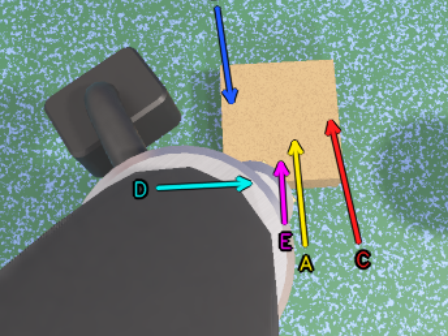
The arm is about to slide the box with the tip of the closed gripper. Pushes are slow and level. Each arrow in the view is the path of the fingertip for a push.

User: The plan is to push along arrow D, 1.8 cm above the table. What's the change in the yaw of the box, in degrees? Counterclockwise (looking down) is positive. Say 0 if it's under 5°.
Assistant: 20
